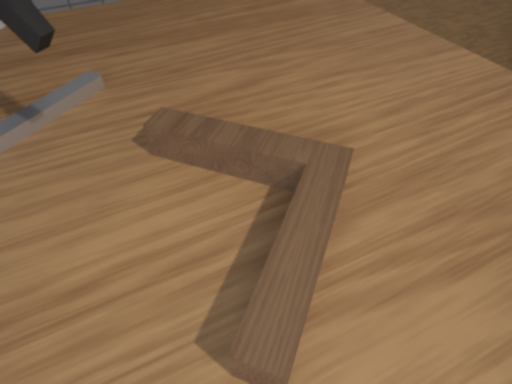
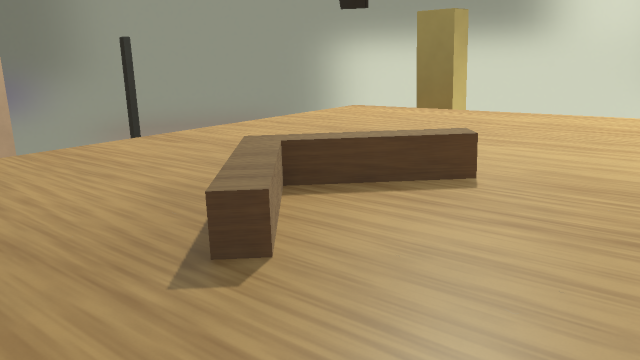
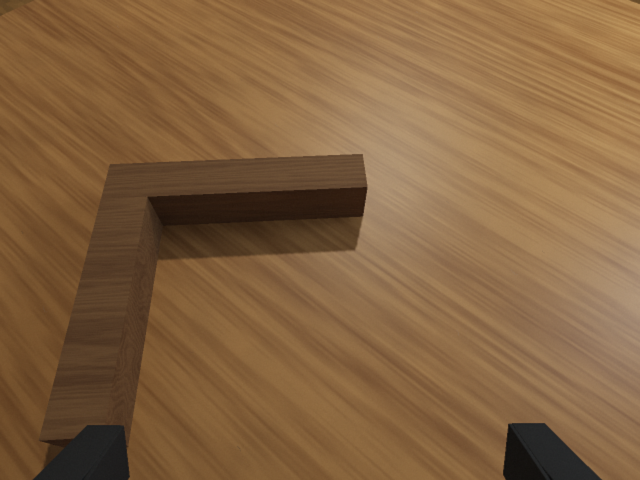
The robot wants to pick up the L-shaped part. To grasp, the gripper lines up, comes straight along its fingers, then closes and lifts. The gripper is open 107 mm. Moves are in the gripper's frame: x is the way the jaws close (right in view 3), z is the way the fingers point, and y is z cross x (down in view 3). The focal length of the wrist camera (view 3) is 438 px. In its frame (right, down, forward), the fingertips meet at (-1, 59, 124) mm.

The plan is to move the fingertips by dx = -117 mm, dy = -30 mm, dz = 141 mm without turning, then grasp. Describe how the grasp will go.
It's held firmly, and lifts cleanly.
